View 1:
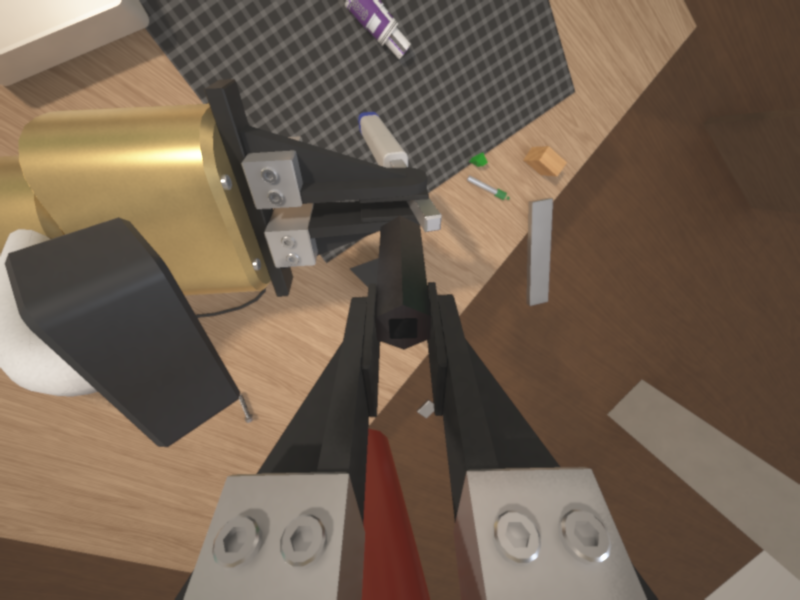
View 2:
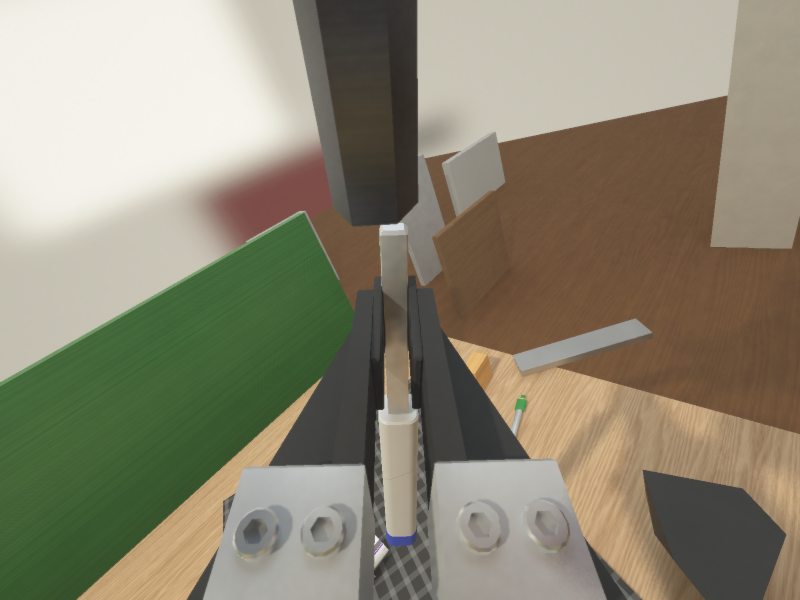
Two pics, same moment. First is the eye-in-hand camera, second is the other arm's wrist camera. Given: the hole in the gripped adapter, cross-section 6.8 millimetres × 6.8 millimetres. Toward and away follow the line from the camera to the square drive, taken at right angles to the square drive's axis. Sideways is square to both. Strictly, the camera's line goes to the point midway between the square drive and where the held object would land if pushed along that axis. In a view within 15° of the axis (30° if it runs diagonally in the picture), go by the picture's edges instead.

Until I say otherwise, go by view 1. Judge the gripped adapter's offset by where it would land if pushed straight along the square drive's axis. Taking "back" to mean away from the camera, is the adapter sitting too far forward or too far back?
too far forward

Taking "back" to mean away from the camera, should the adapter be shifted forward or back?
back

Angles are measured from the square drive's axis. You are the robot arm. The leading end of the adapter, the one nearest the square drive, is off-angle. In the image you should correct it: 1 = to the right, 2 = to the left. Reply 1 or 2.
2

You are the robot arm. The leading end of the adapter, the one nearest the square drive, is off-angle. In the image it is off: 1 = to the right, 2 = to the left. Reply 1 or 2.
1

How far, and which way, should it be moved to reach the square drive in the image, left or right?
12 mm right

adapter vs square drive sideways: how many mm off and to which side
12 mm, left

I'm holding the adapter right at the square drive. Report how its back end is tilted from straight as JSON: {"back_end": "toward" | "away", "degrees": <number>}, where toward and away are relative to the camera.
{"back_end": "toward", "degrees": 8}

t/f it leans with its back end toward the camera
true

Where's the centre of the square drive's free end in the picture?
[433, 224]

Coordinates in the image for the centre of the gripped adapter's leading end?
[400, 235]

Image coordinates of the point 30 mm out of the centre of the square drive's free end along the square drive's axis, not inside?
[464, 273]

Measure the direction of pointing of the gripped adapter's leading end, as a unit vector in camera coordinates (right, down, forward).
[-0.01, -0.65, 0.76]

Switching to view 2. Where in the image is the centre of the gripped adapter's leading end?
[375, 206]

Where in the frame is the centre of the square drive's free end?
[393, 226]

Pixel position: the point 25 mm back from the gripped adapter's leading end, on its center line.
[357, 24]

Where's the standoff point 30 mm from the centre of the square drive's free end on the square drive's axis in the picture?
[389, 64]

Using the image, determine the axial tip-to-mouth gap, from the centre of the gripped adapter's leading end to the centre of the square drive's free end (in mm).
9 mm

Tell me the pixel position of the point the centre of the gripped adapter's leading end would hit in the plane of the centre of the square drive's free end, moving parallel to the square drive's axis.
[378, 253]

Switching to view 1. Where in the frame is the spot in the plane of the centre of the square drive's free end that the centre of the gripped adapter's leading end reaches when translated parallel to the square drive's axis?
[394, 222]

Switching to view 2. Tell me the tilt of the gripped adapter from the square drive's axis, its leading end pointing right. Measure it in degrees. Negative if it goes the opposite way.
+2
